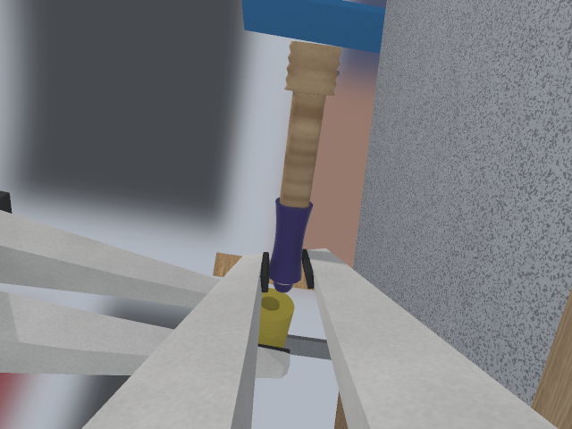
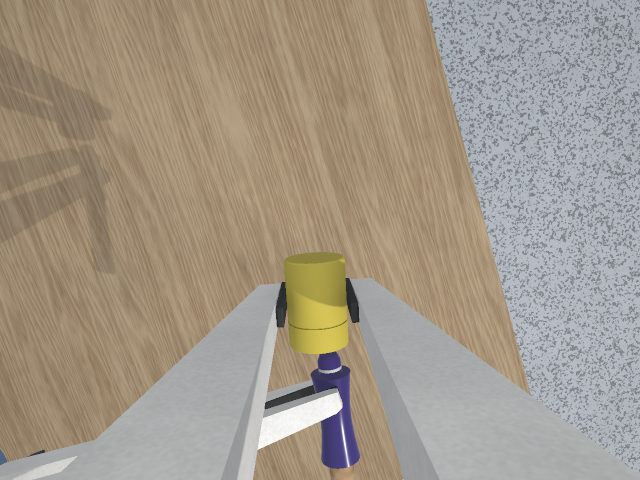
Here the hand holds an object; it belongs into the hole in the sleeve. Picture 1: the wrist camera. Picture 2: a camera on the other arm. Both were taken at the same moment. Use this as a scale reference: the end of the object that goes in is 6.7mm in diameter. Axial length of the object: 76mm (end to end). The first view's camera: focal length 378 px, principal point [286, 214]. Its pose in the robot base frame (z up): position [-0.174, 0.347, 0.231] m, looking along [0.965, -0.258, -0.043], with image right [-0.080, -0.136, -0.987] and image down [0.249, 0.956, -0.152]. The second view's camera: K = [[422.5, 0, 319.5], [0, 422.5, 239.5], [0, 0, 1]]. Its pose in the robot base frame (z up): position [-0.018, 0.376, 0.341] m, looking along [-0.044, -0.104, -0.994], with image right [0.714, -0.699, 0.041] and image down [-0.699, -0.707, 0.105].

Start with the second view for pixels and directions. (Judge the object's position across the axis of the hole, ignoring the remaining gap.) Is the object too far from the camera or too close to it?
Too far from the camera, by 3.1 mm.

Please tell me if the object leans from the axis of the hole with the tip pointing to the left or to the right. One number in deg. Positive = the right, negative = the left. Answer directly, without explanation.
-4

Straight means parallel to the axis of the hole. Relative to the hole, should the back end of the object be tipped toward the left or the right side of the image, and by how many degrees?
Toward the left side, 4 degrees

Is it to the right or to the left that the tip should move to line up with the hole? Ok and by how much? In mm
2.4 mm left

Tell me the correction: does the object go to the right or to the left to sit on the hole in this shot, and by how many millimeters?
To the left, 2.4 millimeters

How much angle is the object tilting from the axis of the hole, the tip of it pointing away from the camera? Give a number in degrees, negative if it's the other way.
5
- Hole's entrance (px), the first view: [270, 303]
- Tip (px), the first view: [282, 288]
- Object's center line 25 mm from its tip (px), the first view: [291, 221]
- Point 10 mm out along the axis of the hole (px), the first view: [276, 279]
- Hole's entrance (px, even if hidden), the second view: [319, 341]
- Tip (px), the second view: [328, 353]
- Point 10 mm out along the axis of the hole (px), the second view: [321, 375]
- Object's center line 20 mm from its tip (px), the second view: [336, 420]
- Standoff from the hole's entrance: 5.1 mm
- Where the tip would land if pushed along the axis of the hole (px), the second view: [327, 337]
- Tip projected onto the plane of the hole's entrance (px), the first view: [279, 300]
